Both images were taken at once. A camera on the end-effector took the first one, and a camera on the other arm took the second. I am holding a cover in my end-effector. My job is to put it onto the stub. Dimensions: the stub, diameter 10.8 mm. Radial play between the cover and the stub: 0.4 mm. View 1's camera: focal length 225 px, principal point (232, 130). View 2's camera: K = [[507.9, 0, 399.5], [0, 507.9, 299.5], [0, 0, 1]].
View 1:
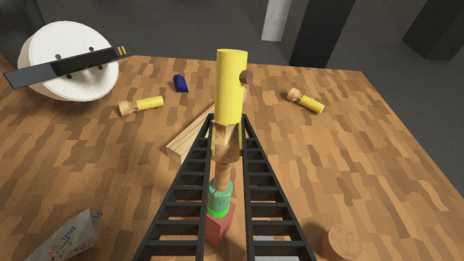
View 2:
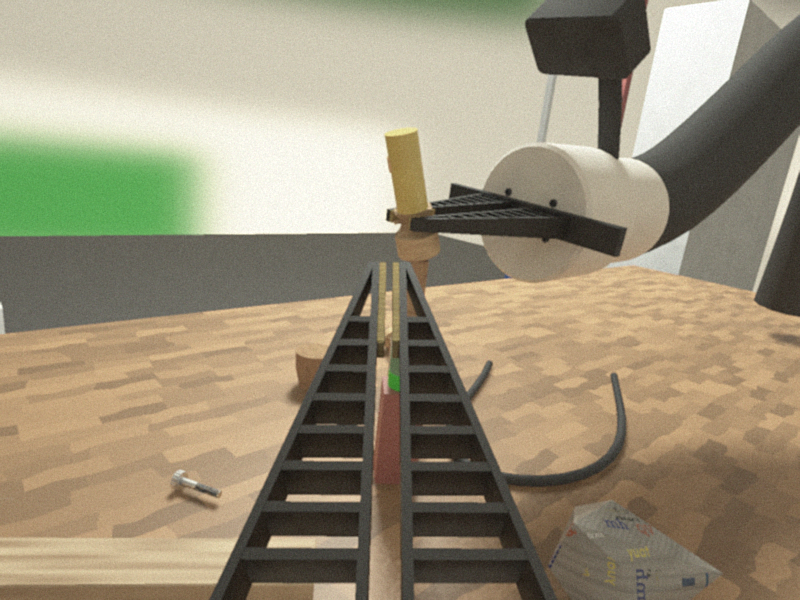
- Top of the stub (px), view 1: (224, 157)
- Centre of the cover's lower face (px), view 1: (224, 153)
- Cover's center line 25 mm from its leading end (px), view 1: (227, 117)
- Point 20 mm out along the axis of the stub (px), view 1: (227, 136)
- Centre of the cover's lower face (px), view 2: (419, 252)
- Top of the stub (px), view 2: (418, 259)
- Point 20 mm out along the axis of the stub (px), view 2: (423, 221)
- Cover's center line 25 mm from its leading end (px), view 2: (412, 206)
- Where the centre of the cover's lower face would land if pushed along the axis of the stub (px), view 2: (418, 259)
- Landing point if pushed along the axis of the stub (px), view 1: (224, 157)
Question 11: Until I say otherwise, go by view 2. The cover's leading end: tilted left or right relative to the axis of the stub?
Right
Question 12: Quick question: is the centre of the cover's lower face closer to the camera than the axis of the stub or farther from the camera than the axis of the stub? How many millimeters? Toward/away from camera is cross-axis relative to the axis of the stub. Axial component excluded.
0 mm
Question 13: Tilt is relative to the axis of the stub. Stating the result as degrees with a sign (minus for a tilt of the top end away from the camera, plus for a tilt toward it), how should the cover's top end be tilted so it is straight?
-15°
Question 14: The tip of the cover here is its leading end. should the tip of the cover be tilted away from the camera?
no
